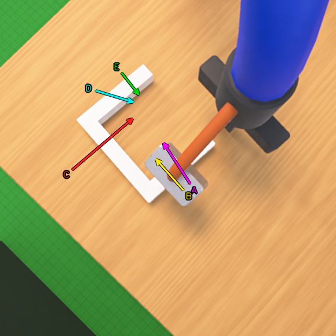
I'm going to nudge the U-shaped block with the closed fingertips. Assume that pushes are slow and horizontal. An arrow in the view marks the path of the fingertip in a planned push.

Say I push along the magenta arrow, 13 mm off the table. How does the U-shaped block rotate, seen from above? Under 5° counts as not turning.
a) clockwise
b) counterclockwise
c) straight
b
